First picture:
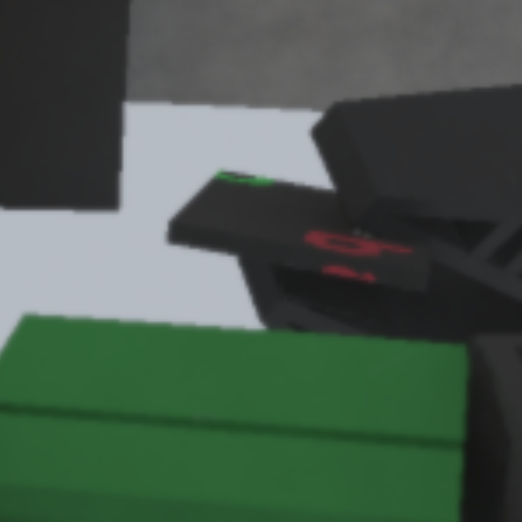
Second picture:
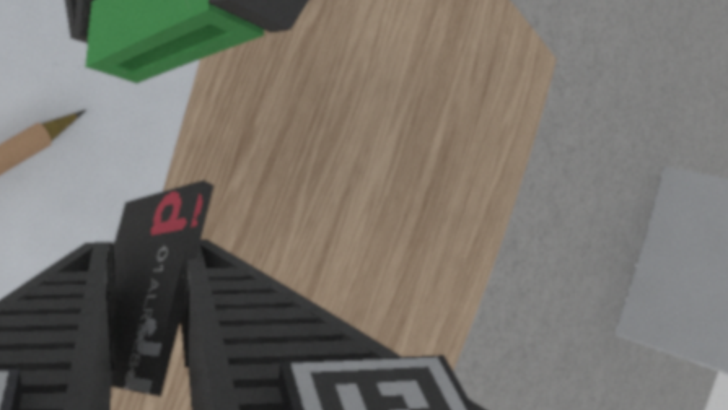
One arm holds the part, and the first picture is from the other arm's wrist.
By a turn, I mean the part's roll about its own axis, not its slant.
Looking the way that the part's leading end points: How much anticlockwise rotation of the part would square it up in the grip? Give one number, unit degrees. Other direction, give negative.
31

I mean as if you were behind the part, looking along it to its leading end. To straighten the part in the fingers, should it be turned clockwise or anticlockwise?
anticlockwise

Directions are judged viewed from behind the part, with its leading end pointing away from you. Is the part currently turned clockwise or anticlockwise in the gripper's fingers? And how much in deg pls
31 degrees clockwise

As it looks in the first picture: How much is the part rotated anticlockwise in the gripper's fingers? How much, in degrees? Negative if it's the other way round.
31

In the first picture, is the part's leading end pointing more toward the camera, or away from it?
toward
